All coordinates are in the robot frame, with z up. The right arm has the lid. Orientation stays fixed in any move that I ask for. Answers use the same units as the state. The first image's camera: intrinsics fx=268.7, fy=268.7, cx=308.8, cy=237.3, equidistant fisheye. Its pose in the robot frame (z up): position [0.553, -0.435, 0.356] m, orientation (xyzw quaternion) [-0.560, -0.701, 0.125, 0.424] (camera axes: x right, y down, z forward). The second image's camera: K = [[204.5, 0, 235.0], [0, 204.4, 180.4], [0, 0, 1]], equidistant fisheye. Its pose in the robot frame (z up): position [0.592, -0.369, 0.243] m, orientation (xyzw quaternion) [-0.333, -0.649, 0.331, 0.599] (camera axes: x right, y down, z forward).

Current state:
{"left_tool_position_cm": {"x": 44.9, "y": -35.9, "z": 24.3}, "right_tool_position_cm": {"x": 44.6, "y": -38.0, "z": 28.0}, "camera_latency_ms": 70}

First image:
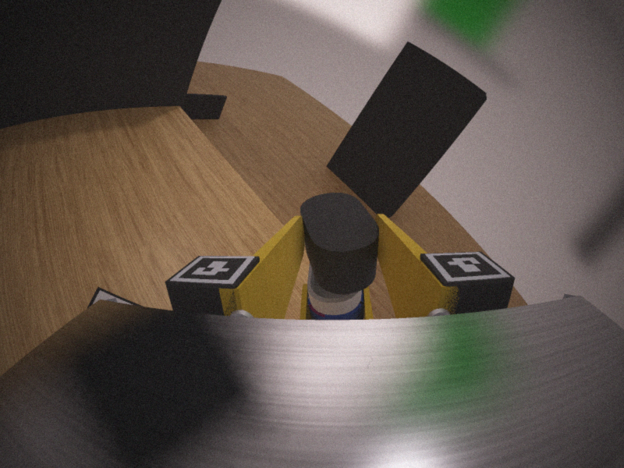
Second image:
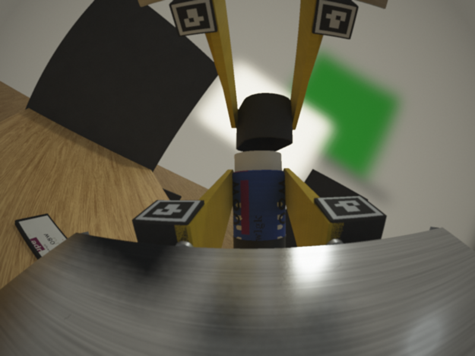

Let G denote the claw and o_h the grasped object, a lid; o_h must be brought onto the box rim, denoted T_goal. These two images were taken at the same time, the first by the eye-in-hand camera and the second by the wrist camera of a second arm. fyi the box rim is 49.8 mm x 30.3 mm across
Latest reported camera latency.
70 ms
